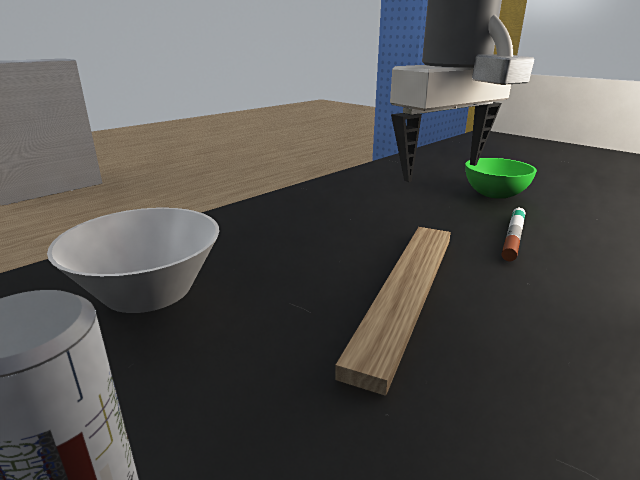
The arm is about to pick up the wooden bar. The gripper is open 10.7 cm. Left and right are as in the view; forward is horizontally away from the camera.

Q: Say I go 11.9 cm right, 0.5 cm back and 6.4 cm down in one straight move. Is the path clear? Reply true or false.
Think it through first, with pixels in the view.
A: Path of the gripper's tip: (442, 172) to (536, 226)
Height above the table: 8.8 cm to 2.4 cm
Nothing is in the way.
Answer: true
